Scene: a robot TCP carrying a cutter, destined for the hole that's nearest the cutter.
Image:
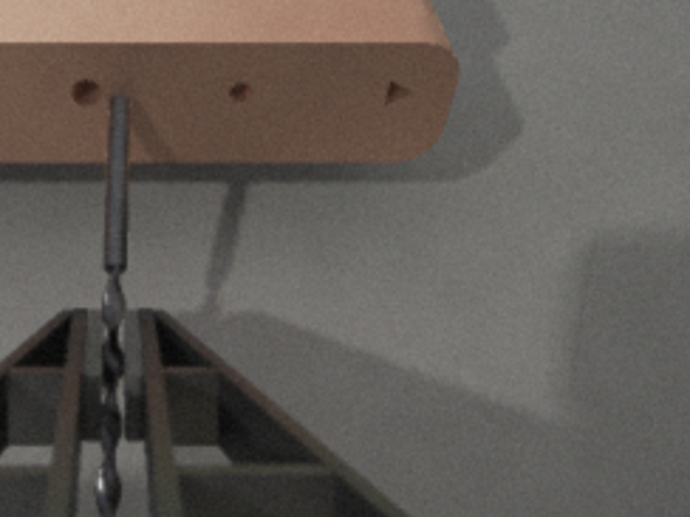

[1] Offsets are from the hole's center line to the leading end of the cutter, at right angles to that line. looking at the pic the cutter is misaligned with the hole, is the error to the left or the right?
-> to the right
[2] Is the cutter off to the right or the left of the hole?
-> It's off to the right.
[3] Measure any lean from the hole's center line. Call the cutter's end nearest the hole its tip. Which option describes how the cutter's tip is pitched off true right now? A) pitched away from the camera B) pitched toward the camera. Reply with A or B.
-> B
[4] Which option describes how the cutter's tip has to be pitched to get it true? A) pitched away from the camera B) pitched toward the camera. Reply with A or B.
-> A
